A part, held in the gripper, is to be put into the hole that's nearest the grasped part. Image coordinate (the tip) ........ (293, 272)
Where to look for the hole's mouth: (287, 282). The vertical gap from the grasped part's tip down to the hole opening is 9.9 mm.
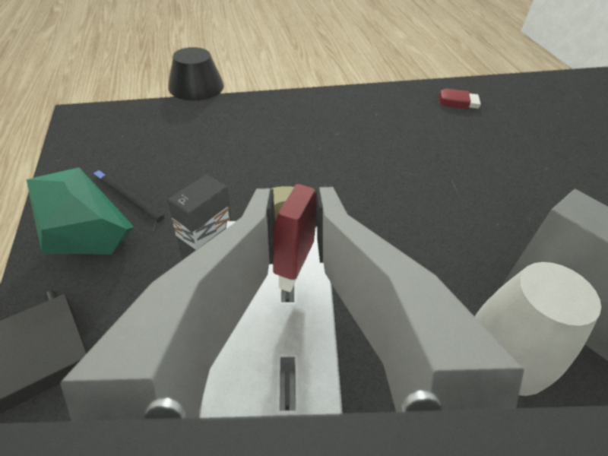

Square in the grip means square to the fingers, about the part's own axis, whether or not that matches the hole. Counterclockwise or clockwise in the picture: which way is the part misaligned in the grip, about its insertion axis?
clockwise
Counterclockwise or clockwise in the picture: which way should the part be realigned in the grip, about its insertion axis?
counterclockwise
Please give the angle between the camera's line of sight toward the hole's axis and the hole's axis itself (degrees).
36
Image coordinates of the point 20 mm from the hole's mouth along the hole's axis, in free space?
(288, 253)
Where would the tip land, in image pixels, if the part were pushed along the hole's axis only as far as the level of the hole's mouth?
(292, 286)
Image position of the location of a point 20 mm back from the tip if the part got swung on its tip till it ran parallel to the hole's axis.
(295, 240)
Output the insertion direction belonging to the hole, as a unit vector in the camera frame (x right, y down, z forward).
[-0.05, 0.69, 0.73]
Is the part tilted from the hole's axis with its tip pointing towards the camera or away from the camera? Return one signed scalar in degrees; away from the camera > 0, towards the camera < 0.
0
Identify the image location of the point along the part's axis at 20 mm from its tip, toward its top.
(295, 240)
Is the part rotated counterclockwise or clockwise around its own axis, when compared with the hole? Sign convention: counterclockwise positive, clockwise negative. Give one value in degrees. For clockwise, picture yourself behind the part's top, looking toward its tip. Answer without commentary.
-22
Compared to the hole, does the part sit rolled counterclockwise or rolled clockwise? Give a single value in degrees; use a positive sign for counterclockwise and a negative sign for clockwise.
-22
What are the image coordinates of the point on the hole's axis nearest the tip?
(288, 268)
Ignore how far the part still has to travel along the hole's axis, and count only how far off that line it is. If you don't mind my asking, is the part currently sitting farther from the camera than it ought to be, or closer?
closer
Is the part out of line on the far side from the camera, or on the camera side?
On the camera side, 1.8 mm.
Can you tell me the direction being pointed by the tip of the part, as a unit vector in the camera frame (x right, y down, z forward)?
[-0.05, 0.69, 0.73]
